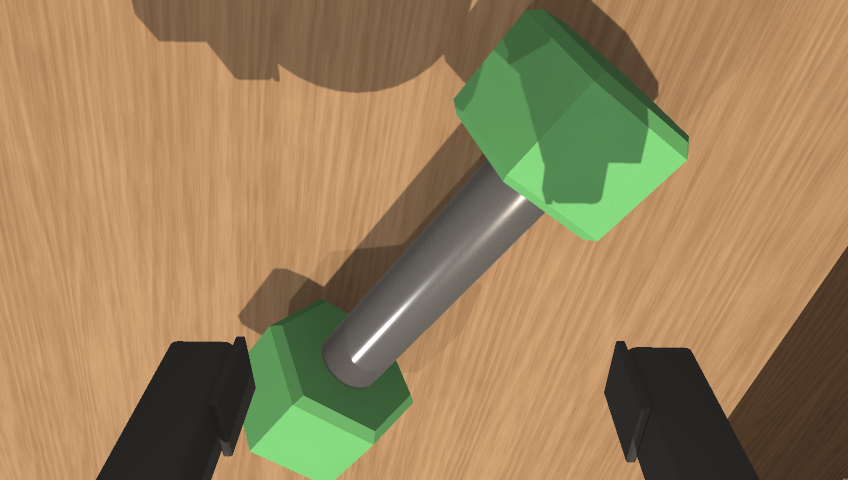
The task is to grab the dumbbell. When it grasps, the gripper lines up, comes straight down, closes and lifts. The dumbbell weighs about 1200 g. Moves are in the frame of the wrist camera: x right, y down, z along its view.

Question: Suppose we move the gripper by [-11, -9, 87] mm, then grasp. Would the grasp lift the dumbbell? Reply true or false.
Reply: false

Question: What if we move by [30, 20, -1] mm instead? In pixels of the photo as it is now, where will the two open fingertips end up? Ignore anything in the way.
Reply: [408, 469] and [769, 474]

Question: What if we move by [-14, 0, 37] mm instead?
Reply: [239, 331] and [508, 335]

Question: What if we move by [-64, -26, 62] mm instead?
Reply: [97, 231] and [326, 233]

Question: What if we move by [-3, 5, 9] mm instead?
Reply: [248, 379] and [578, 383]
